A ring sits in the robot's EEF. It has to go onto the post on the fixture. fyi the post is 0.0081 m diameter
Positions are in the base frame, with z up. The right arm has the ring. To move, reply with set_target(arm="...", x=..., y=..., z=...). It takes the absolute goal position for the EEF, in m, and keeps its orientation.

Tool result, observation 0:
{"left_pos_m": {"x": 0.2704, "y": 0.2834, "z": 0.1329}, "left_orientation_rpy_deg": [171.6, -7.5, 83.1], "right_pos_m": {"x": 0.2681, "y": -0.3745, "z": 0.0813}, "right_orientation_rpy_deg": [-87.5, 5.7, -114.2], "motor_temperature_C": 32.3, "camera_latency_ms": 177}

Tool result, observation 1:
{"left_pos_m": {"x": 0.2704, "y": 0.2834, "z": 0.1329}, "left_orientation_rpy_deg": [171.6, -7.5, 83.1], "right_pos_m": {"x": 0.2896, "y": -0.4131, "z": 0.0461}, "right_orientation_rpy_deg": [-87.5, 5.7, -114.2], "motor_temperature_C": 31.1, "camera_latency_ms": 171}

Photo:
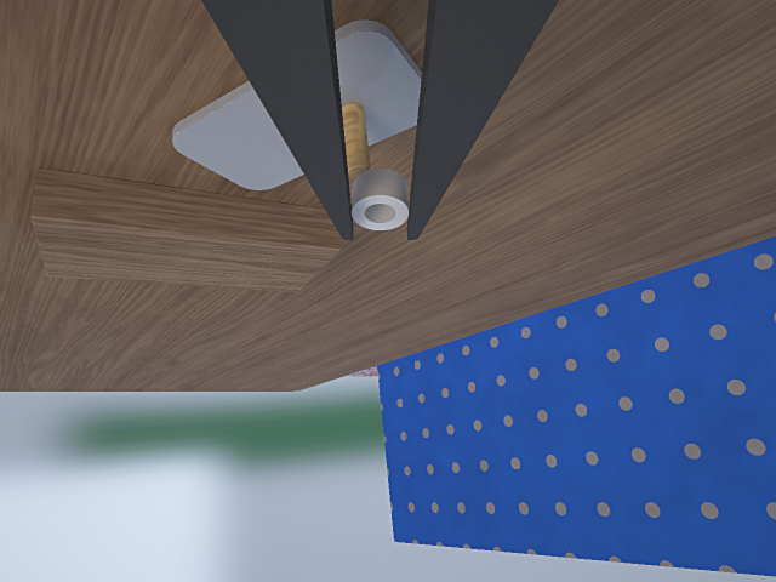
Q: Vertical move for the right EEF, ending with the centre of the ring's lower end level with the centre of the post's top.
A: set_target(arm="right", x=0.2896, y=-0.4131, z=0.0427)
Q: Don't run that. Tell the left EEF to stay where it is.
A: set_target(arm="left", x=0.2704, y=0.2834, z=0.1329)
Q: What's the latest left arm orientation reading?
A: [171.6, -7.5, 83.1]
